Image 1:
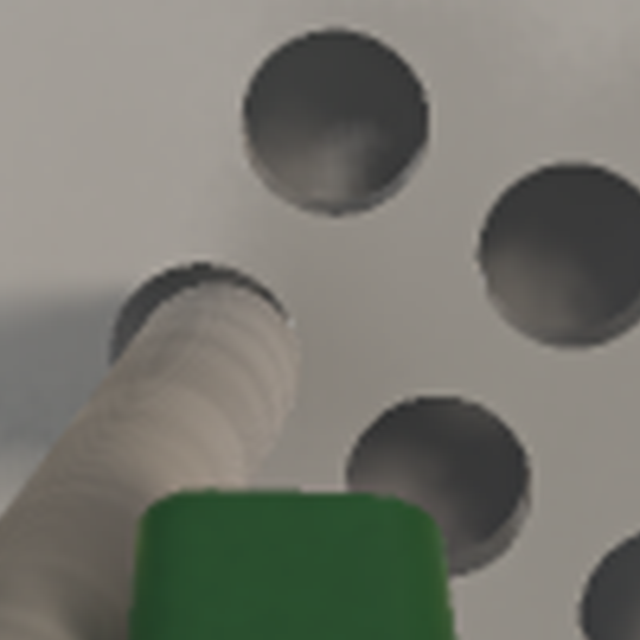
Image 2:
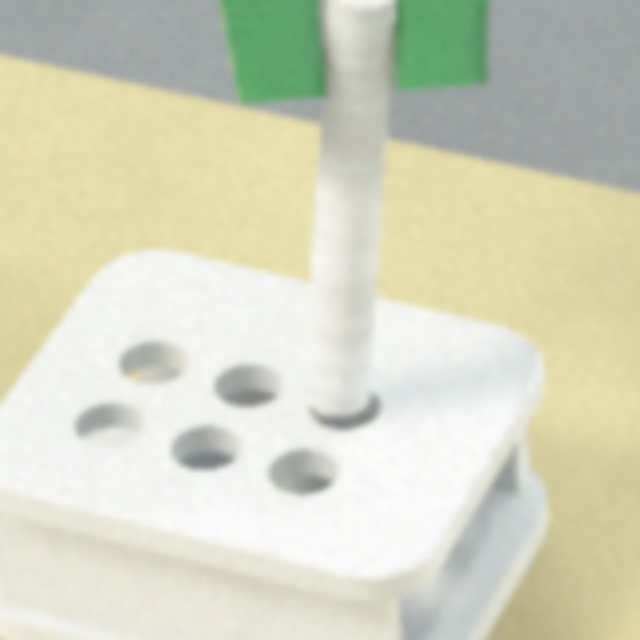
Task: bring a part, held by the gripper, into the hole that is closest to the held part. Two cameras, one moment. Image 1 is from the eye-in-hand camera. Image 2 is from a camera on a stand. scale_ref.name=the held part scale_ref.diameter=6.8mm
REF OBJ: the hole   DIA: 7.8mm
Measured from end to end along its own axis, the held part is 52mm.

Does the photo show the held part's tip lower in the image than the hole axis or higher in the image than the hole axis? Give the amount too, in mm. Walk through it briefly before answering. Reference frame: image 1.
Tip at (218, 366), hole at (202, 355)
Gap along the axis ≈ 1.9 mm
Pushed straight in, it lands at (220, 356)
Its miss has a component of 1.1 px toward the bottom of the picture
Scale that way ≈ 23.79 px/mm
Offset = 1.1 / 23.79 = 0.0 mm
Answer: 0.0 mm

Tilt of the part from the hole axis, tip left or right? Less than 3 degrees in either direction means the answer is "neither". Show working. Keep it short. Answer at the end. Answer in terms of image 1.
Tip at (218, 366)
30 mm back along its center line: (88, 576)
If it were straight, that would be at (175, 572)
The difference has a component of 87.5 px left
At about 30.99 px/mm, that's 87.5 / 30.99 = 2.8 mm
Its back end leans asin(2.8 / 30) = 5° that way, so its tip points right
Answer: right
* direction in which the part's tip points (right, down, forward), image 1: [0.15, -0.10, 0.98]
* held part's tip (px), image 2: (337, 394)
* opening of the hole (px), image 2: (345, 408)
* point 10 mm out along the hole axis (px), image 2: (341, 334)
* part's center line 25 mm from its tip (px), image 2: (349, 204)
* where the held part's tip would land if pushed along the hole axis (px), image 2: (338, 408)
